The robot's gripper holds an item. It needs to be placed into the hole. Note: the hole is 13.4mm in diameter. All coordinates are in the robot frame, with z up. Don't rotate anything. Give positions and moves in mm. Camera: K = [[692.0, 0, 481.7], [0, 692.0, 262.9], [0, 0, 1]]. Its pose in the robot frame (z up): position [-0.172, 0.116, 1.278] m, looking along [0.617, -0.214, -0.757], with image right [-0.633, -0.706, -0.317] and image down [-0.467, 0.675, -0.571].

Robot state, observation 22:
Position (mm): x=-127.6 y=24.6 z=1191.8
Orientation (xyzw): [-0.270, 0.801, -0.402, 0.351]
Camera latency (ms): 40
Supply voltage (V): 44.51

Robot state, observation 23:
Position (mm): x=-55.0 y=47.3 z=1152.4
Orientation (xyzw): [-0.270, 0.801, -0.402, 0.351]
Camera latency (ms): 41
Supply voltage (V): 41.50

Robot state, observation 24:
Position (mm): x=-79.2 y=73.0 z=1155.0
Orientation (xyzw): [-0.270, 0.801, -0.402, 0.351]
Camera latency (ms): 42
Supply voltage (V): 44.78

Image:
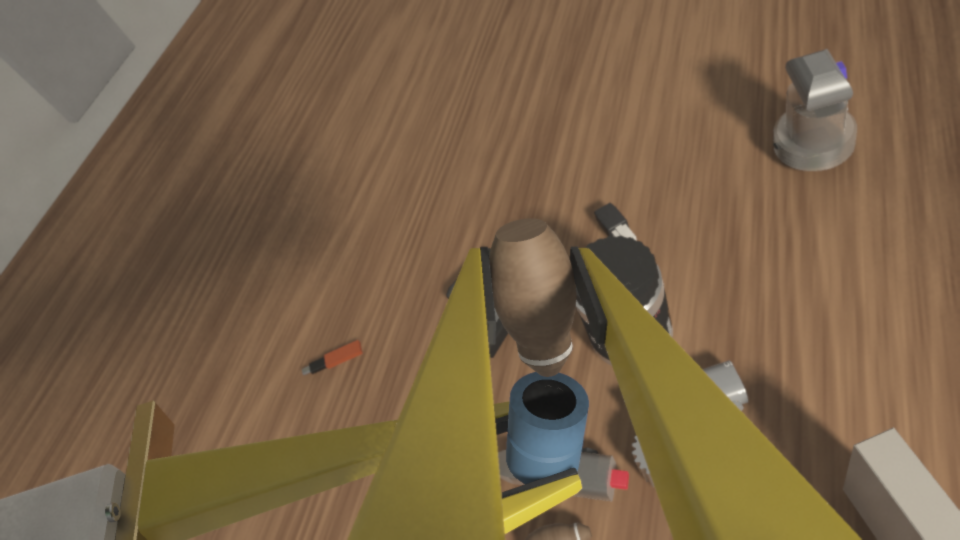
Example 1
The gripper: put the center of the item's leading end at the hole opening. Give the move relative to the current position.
x=-1.7 y=4.3 z=-7.3

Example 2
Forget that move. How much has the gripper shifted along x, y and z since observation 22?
x=48.4 y=48.4 z=-36.8
